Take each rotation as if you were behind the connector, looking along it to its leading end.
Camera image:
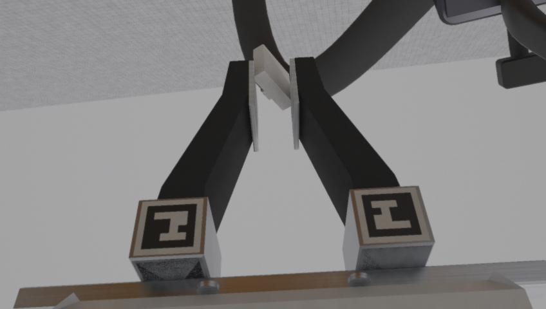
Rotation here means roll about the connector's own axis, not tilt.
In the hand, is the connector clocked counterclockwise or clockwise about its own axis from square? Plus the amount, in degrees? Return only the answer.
32° counterclockwise
